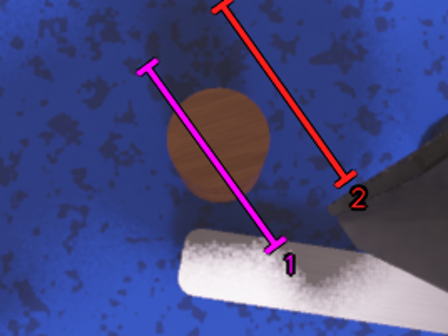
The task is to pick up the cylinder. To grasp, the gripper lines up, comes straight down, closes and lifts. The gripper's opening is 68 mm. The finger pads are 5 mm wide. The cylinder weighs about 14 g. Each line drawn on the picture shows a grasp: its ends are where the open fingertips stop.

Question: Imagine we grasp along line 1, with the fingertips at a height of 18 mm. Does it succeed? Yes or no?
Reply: Yes
